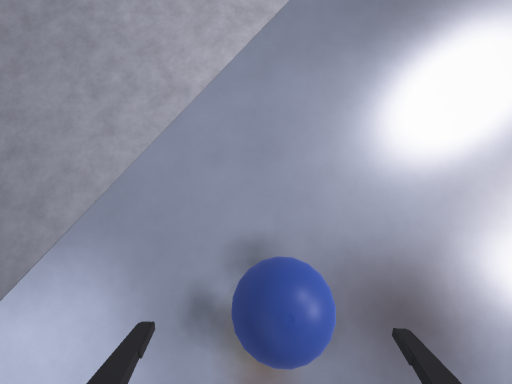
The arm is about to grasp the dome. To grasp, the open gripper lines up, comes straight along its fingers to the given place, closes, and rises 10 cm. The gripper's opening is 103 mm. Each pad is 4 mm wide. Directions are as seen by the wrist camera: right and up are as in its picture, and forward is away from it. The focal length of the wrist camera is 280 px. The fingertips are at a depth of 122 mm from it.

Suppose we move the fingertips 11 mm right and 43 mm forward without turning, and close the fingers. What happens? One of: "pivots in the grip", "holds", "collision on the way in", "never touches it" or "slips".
slips

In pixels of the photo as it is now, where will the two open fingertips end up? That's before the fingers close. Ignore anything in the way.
[199, 291] and [375, 296]

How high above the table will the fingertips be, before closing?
30 mm

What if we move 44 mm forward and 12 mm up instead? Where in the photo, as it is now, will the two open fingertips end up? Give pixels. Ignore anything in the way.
[182, 269] and [355, 274]

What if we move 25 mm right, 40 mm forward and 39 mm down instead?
[223, 359] and [402, 364]

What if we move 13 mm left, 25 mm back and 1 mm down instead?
[92, 364] and [391, 371]

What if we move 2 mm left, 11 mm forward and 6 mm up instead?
[160, 300] and [377, 306]
